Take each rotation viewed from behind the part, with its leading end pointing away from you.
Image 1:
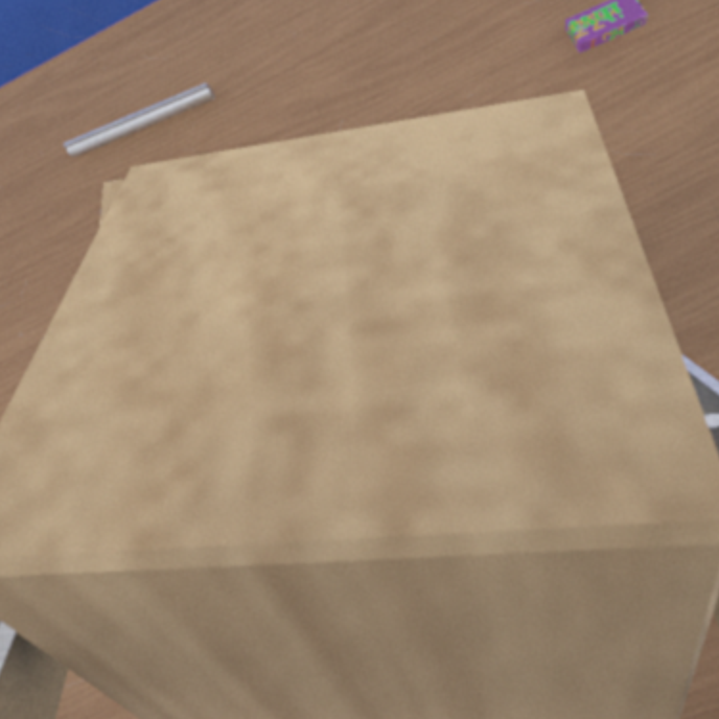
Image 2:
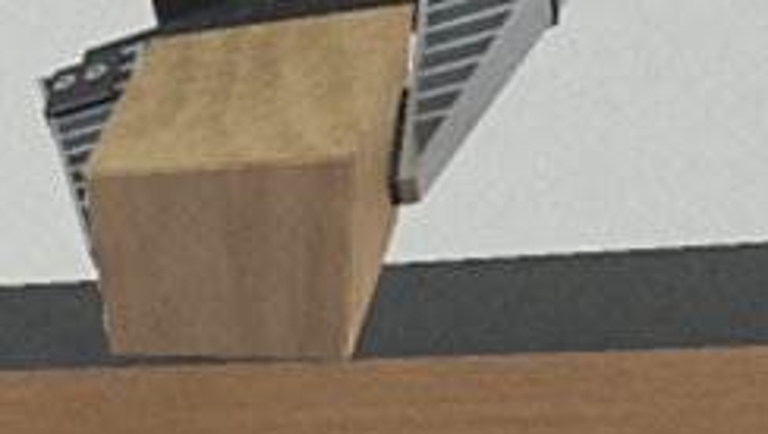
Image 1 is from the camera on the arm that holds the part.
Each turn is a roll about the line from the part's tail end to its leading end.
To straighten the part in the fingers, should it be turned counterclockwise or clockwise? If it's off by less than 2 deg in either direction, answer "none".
clockwise

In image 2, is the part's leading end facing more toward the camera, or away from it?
toward
